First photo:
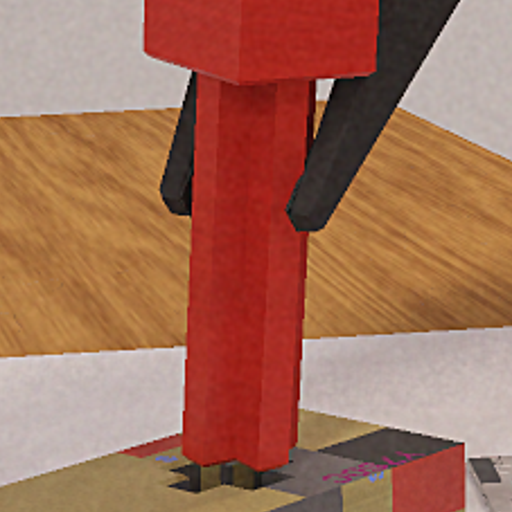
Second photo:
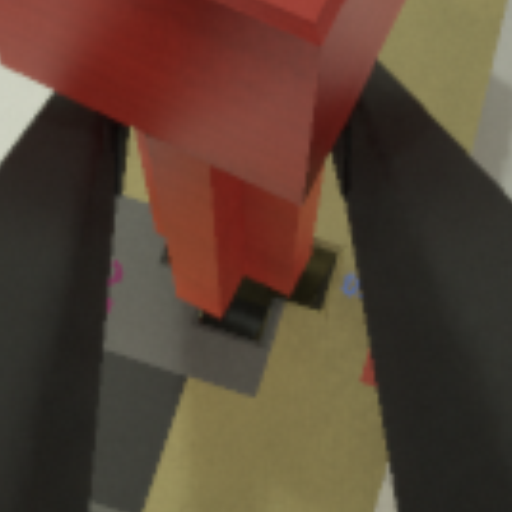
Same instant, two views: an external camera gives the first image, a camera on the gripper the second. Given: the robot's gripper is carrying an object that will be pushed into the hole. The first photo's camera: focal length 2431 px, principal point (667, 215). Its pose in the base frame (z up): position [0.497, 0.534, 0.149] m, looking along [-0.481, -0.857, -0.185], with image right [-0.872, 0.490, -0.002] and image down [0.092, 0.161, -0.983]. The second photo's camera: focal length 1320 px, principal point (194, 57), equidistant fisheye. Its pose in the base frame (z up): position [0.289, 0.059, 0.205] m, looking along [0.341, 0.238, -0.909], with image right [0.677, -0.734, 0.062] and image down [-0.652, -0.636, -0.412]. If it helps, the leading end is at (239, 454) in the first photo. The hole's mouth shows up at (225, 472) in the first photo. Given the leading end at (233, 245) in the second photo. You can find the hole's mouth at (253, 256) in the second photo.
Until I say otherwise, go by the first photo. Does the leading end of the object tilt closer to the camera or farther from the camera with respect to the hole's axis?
farther
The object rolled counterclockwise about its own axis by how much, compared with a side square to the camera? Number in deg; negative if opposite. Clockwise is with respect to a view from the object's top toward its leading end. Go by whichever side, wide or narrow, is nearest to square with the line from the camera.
+36
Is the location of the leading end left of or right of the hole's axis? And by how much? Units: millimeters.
2.9 mm right
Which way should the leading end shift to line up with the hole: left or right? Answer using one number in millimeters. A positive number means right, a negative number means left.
-2.9
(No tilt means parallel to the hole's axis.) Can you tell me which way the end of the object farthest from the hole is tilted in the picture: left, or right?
Right
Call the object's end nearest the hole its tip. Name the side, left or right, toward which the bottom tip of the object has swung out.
left
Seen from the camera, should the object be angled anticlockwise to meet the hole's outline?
Yes
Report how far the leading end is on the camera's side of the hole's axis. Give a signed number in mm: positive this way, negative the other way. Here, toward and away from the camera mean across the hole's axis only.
+2.1
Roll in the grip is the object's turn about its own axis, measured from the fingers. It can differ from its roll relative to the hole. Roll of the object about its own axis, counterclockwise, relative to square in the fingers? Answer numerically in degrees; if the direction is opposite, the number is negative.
-27
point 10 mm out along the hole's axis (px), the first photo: (223, 424)
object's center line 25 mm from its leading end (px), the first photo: (245, 335)
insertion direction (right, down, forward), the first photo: [0.00, 0.98, 0.19]
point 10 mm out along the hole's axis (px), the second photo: (260, 238)
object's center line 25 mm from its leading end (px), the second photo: (231, 190)
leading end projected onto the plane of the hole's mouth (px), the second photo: (230, 252)
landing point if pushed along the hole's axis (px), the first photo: (240, 474)
